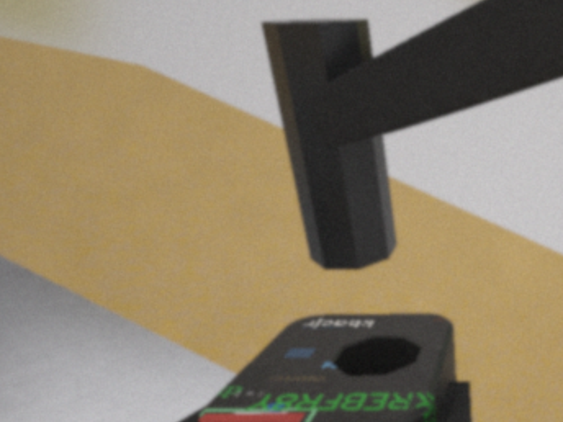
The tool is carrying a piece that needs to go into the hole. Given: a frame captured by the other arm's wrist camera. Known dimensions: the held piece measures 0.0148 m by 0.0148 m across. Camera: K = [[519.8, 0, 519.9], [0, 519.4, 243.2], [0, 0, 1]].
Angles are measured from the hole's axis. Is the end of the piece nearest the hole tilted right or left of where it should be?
right

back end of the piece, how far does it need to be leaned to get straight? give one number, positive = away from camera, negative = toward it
+9°

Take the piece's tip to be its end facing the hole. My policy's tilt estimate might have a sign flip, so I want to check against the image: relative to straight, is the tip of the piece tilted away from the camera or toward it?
The tip is tilted away from the camera.

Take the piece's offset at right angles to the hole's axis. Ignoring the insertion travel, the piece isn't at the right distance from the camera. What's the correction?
Move it farther from the camera.

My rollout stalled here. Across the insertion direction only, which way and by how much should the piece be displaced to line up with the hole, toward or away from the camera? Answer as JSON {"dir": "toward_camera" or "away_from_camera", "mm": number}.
{"dir": "away_from_camera", "mm": 3.2}

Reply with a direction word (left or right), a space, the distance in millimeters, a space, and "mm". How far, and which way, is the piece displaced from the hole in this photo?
left 2.5 mm

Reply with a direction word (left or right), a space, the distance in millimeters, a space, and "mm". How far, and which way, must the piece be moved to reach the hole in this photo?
right 2.5 mm

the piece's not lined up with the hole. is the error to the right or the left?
to the left
